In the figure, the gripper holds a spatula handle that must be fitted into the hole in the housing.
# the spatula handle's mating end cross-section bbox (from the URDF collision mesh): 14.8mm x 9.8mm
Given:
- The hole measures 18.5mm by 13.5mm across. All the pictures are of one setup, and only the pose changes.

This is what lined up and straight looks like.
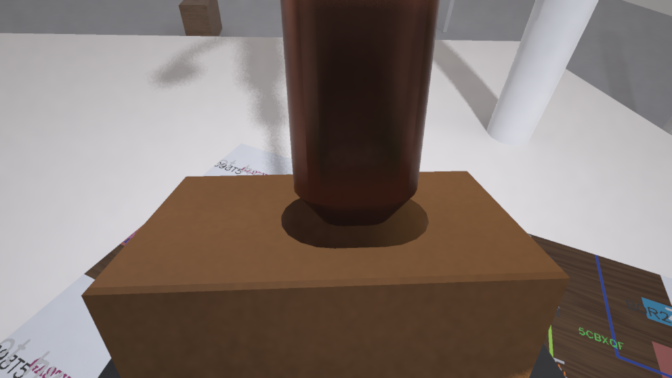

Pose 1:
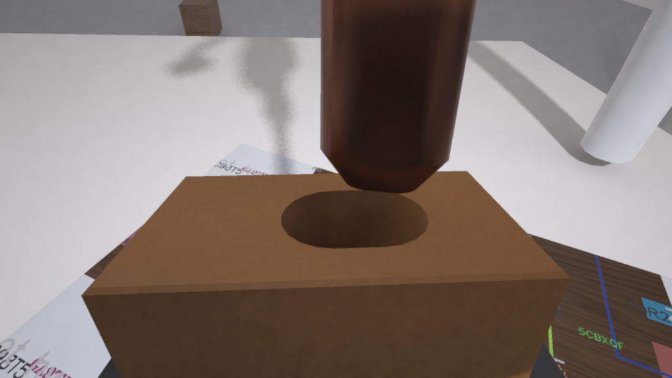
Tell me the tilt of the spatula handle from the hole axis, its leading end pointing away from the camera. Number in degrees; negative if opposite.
-3
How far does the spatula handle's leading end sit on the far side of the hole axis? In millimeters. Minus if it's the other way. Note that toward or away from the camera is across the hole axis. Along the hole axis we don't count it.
+1
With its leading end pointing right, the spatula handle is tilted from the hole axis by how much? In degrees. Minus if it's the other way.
-1
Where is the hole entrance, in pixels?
[354, 214]
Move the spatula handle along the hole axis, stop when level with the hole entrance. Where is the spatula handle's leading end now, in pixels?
[378, 213]
